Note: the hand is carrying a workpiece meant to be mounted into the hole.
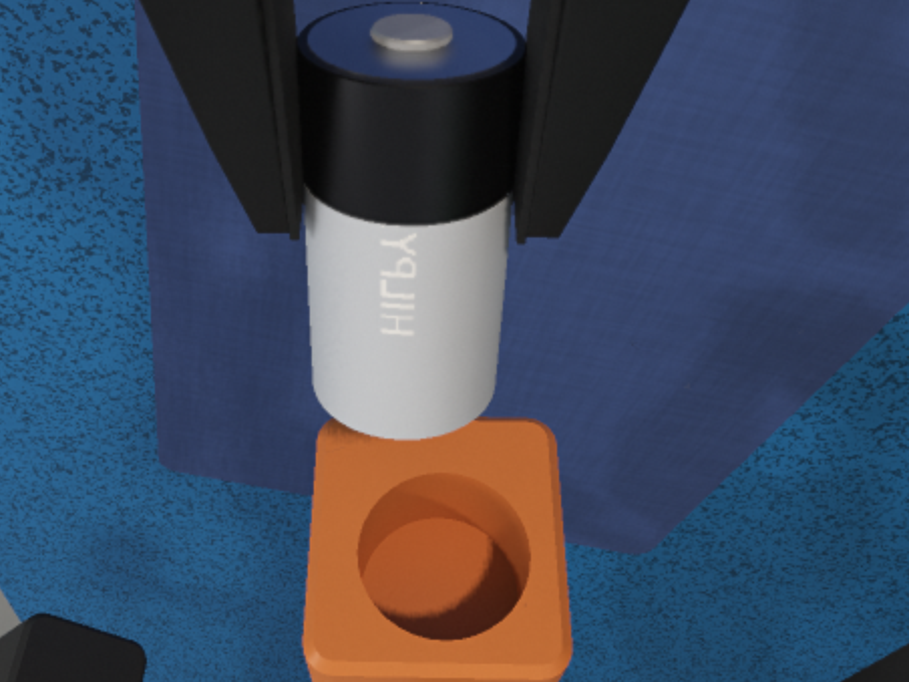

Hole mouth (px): (443, 552)
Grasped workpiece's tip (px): (404, 378)
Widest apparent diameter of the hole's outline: 174 px
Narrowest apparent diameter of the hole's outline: 166 px
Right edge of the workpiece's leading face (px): (494, 383)
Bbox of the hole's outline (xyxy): [357, 473, 530, 640]
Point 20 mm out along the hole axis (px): (449, 504)
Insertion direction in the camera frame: [-0.01, 0.55, 0.83]
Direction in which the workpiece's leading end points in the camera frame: [-0.02, 0.80, 0.59]
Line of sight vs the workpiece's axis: 50°
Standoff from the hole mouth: 33.3 mm
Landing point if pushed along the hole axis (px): (402, 475)
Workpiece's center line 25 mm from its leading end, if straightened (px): (405, 275)
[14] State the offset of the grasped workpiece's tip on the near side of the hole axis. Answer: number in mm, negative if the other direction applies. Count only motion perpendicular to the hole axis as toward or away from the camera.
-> -13.1
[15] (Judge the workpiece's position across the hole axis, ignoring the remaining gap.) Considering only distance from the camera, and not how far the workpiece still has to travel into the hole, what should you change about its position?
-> Move it closer to the camera
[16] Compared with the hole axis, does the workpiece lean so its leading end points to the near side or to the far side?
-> Near side
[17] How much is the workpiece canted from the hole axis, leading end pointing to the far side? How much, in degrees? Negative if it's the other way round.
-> -20
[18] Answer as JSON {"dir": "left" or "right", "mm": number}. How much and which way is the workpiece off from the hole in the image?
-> {"dir": "left", "mm": 7.7}
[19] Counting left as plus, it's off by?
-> 7.7 mm
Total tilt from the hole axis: 20°
